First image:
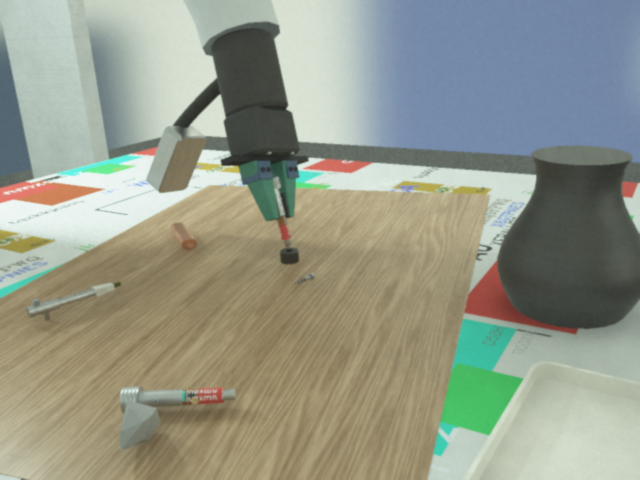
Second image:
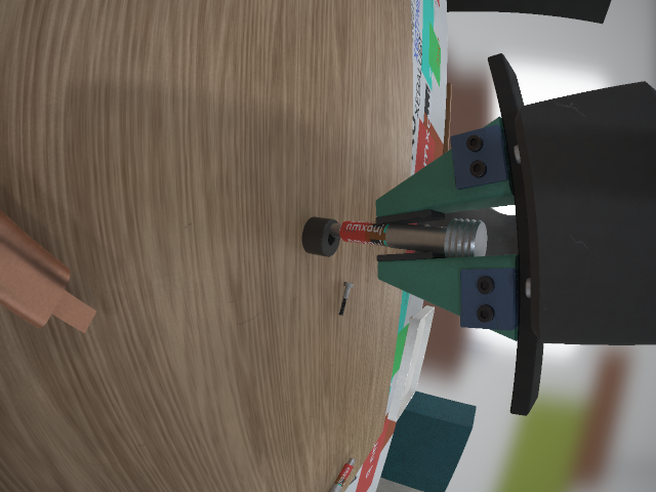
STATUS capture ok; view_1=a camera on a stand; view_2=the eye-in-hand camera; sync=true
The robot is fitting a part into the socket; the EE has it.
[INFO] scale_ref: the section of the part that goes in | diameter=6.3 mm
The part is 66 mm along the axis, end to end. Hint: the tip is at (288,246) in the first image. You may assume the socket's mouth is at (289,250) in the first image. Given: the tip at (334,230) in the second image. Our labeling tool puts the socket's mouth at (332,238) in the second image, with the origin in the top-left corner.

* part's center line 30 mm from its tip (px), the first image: (280,215)
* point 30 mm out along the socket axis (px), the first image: (287,220)
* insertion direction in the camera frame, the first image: [0.05, 0.94, 0.33]
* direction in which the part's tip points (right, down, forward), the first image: [0.25, 0.96, 0.15]
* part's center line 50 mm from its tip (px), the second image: (438,240)
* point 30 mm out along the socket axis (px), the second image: (394,248)
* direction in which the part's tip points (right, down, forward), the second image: [-0.72, -0.10, 0.69]
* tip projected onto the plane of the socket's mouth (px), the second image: (329,229)
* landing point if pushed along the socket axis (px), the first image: (288,248)
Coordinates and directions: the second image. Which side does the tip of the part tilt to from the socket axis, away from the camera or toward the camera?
away
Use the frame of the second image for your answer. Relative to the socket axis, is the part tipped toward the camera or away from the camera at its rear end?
toward
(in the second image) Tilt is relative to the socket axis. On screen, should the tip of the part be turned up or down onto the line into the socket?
up
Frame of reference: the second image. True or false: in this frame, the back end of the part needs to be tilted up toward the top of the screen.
False
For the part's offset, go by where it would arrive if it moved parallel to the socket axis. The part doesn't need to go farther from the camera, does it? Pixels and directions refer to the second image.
Yes, it does.
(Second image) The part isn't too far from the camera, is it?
No, it isn't.
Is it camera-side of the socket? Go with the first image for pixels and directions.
No.
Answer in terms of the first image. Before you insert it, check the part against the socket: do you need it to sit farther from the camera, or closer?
Closer
